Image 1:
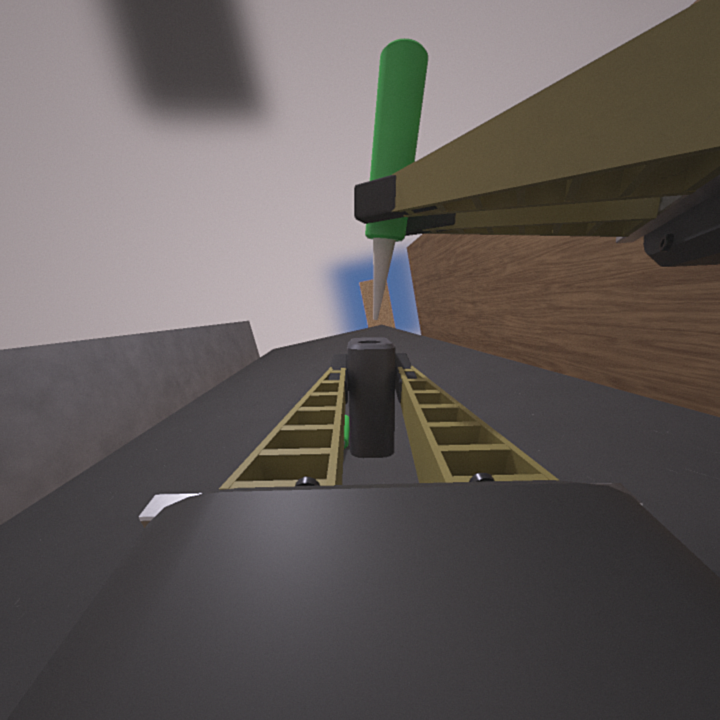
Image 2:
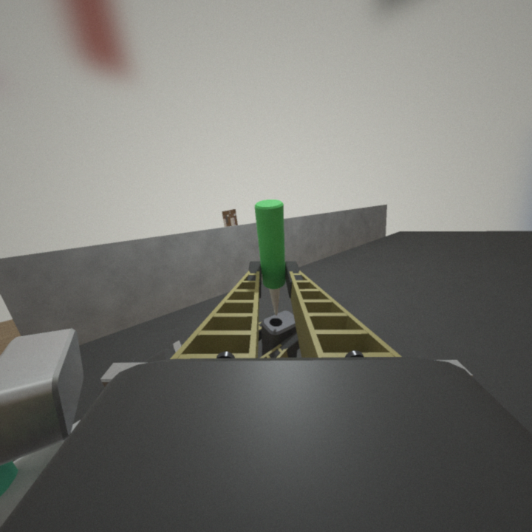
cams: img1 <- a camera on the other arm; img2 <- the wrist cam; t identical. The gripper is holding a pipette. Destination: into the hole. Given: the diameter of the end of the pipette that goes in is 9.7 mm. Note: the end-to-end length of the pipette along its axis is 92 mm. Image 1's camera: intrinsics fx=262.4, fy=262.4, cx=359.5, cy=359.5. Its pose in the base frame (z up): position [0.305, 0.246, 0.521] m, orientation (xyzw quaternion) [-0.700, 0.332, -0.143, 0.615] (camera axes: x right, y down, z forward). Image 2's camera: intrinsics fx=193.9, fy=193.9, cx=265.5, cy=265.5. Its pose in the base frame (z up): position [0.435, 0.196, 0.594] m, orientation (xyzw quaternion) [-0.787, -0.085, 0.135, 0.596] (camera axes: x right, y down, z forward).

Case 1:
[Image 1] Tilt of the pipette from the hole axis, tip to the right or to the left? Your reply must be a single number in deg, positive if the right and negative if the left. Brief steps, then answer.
Tip at (375, 319)
50 mm back along its center line: (389, 196)
If it were straight, that would be at (375, 202)
The difference has a component of 13.3 px to the right
At about 2.42 px/mm, that's 13.3 / 2.42 = 5.5 mm
Its rear end leans asin(5.5 / 50) = 6° that way, so its tip points to the left
Answer: -6
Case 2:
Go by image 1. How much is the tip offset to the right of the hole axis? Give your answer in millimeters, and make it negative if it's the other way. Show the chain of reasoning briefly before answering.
Tip at (375, 319), hole at (369, 342)
Gap along the axis ≈ 10.7 mm
Pushed straight in, it lands at (375, 342)
Its miss has a component of 6.3 px to the right
Scale that way ≈ 2.09 px/mm
Offset = 6.3 / 2.09 = 3.0 mm
Answer: 3.0
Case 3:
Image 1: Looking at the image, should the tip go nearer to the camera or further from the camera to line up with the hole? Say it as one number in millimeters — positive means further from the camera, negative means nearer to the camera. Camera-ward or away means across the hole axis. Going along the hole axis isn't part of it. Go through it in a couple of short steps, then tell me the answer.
Image 1: tip at (375, 319), hole at (369, 342)
Image 2: tip at (276, 314), hole at (275, 322)
Let g be the gap along the axis, d the offset away from image 1's camera, and s the offset to the right in image 1
s ≈ 3.0 mm
In image 1 it looks 10.4 mm out along the axis: 0.99 g + 0.13 d = 10.4
In image 2 it looks 0.2 mm across the axis (right is positive): 0.83 d + 0.55 s = 0.2
Solving: g = 10.7 mm, d = -1.7 mm
Answer: 1.7
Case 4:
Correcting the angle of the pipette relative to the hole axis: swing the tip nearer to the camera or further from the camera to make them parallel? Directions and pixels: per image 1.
Nearer
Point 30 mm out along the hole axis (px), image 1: (368, 277)
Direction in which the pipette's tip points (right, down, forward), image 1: [-0.09, 0.93, 0.34]
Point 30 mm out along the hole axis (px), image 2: (276, 292)
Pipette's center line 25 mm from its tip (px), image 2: (274, 292)
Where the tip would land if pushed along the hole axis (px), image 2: (275, 324)
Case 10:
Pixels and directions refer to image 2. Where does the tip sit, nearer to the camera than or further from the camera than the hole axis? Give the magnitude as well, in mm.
3.5 mm nearer
